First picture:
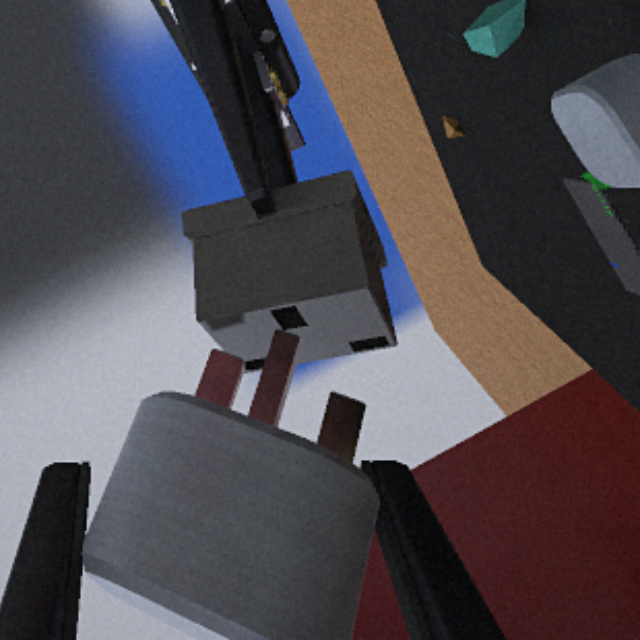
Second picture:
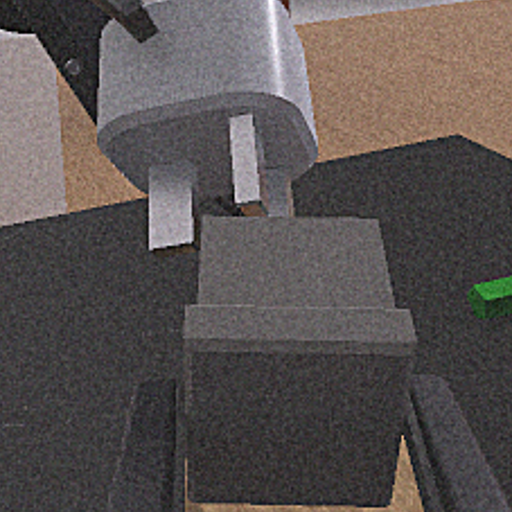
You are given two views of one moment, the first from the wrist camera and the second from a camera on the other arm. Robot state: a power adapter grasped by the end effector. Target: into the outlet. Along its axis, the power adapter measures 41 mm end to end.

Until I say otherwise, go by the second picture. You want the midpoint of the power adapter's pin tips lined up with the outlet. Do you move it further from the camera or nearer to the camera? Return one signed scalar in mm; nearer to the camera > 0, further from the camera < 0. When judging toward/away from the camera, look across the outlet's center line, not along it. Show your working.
The second picture: leading end at (216, 245), outlet at (285, 289)
The first picture: leading end at (287, 357), outlet at (300, 334)
Let g be the gap along the axis, d the offset away from the second picture's camera, and s the offset to the right in the second picture
s ≈ -11.3 mm
In the second picture it looks 7.4 mm out along the axis: 0.76 g - 0.65 d - 0.03 s = 7.4
In the first picture it looks -2.7 mm across the axis (right is positive): 0.98 d + 0.19 s = -2.7
Solving: g = 8.8 mm, d = -0.6 mm
So: -0.6
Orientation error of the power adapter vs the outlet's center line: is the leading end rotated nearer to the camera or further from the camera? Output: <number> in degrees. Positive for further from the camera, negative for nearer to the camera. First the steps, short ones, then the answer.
Leading end at (216, 245)
30 mm back along its center line: (207, 91)
If it were straight, that would be at (220, 131)
The difference has a component of 47.8 px nearer to the camera
At about 4.05 px/mm, that's 47.8 / 4.05 = 11.8 mm
Its back end leans asin(11.8 / 30) = 23° that way, so its leading end points further from the camera
So: +23
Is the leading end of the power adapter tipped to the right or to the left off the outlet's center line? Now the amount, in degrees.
4° right
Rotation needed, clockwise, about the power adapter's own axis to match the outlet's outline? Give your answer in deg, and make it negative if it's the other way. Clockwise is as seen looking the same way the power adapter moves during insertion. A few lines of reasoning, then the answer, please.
Across its leading end, its midline runs from (153, 256) to (281, 233)
Matched to the outlet, that would run from (148, 248) to (283, 241)
So it's rolled about 17° clockwise
So: -17
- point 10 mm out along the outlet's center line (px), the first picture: (307, 388)
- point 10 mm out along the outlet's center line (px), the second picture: (282, 241)
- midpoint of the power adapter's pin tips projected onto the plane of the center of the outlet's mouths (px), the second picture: (215, 286)
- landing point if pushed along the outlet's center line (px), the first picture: (281, 309)
